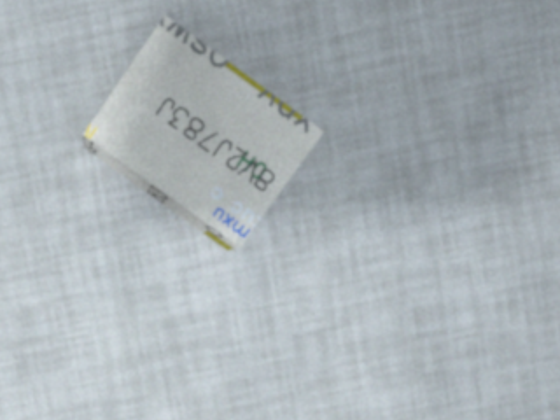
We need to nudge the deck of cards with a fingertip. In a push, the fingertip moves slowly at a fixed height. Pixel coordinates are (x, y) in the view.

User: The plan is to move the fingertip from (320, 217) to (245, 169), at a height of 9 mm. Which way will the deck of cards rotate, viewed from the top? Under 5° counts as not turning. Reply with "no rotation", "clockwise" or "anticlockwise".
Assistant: no rotation
